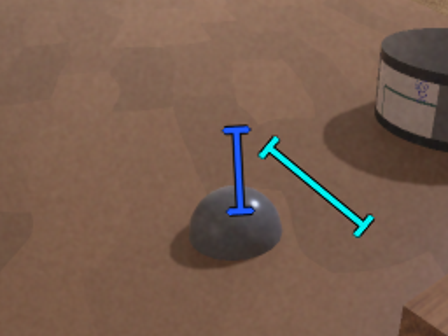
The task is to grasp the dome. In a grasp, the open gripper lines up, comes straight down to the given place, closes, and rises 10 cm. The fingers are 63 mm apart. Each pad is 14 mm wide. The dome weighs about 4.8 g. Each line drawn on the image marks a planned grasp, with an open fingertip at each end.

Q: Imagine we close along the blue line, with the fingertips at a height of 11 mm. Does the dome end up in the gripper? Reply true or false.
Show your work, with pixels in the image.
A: Open fingertips: [236, 130] and [240, 211]
Way in: a finger hits the dome at [232, 200].
Answer: false
